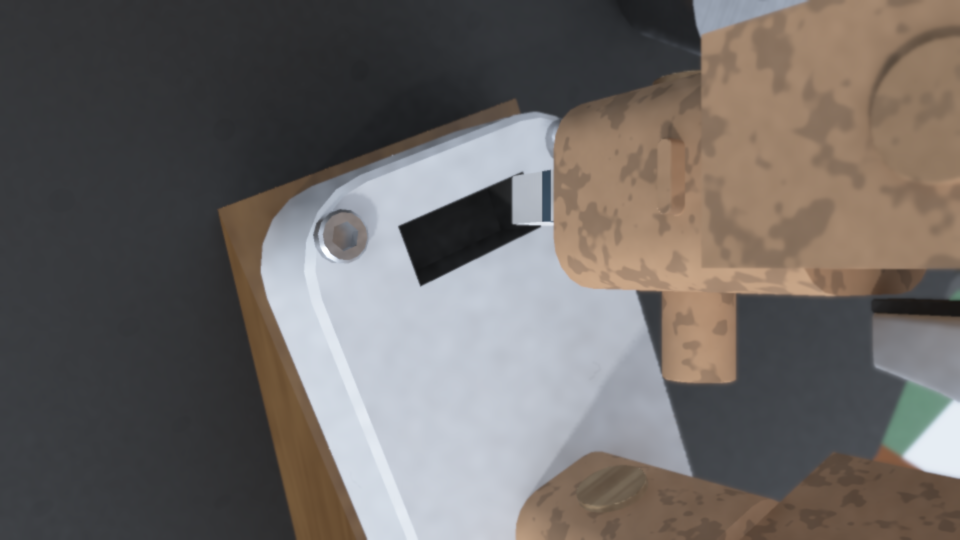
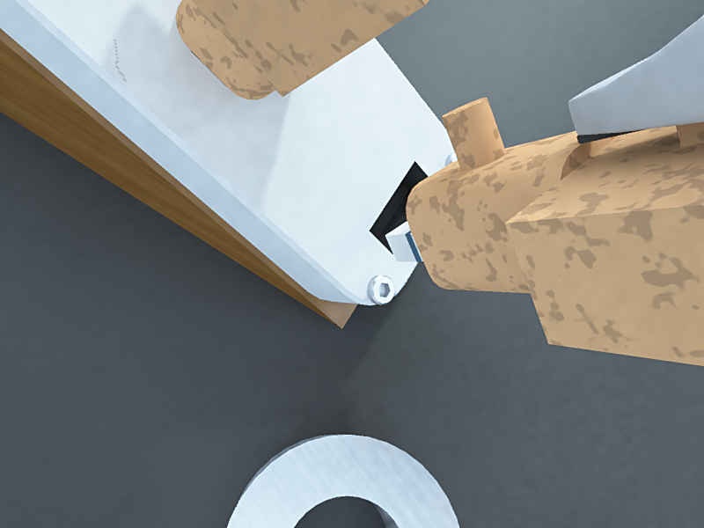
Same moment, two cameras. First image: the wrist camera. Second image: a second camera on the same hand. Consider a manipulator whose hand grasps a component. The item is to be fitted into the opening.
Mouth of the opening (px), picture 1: (473, 226)
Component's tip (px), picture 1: (568, 204)
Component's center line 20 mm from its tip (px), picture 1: (701, 190)
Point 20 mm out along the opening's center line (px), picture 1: (578, 217)
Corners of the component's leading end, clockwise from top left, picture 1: (512, 178), (620, 186), (620, 227), (512, 223)
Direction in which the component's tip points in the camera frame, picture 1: [-0.55, 0.00, 0.83]
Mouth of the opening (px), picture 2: (404, 207)
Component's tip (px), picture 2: (420, 227)
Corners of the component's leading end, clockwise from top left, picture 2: (385, 235), (443, 196), (452, 220), (396, 260)
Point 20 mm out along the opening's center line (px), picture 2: (475, 195)
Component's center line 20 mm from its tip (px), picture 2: (505, 218)
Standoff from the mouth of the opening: 0.0105 m
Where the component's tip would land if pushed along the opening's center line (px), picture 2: (386, 230)
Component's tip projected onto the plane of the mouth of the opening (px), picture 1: (516, 209)
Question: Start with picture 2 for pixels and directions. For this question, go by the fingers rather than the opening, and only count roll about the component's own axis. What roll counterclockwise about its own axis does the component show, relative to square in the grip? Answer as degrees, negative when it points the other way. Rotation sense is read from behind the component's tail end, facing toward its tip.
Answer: 0
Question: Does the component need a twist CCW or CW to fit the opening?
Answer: It needs a 23° twist CCW.
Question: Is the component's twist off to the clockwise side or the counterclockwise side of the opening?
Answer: clockwise
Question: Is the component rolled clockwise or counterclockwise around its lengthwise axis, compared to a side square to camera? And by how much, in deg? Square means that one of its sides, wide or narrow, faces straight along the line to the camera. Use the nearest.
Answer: 22 degrees counterclockwise
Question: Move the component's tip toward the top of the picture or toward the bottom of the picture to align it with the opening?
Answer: Up
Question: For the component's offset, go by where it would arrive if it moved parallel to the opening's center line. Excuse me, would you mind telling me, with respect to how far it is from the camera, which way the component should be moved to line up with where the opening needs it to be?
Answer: Farther from the camera
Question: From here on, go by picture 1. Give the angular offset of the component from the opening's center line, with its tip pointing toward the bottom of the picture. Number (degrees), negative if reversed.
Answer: 0
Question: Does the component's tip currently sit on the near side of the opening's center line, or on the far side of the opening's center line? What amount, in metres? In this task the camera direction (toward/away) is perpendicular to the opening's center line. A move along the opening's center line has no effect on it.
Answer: 0.0068 m to the far side
